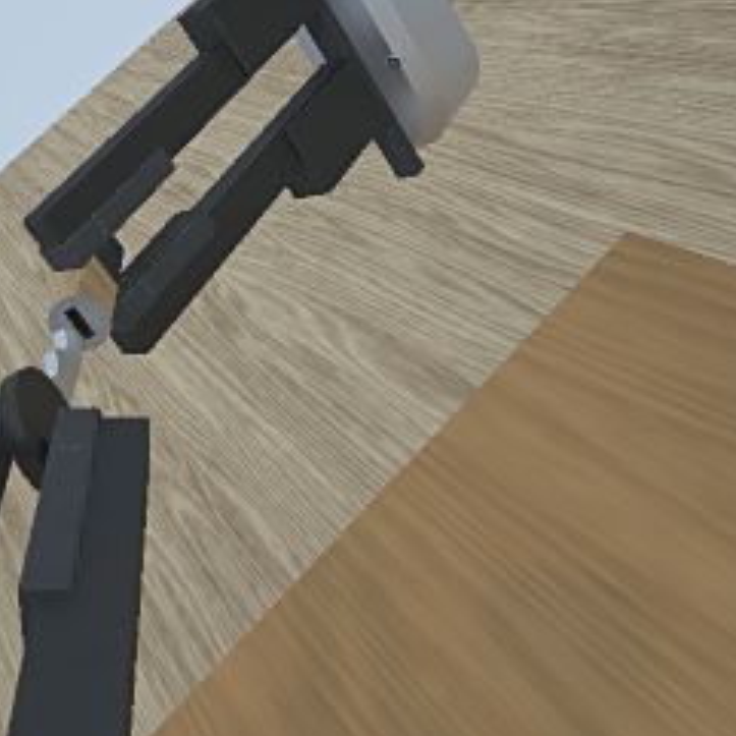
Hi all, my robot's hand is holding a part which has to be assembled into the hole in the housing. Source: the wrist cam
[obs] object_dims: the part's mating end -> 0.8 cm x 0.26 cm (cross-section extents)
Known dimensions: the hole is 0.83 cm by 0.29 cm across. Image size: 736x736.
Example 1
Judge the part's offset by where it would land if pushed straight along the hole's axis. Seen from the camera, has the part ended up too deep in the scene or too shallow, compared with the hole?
Too shallow
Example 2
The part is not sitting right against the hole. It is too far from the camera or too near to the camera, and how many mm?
Too near to the camera, by 1.3 mm.
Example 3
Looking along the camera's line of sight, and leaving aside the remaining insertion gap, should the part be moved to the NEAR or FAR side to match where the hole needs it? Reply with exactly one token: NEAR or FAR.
FAR
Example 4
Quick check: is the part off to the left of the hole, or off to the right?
It's off to the left.
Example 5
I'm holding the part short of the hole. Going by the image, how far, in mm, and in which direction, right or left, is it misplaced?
1.4 mm, left
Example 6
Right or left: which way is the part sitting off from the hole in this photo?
left
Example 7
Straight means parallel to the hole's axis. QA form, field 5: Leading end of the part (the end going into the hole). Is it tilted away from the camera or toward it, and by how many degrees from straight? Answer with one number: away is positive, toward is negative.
3°
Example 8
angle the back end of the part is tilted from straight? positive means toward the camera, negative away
+3°
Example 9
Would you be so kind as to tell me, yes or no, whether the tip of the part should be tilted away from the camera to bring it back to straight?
No
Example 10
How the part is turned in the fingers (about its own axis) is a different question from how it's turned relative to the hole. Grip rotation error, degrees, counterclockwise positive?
+28°
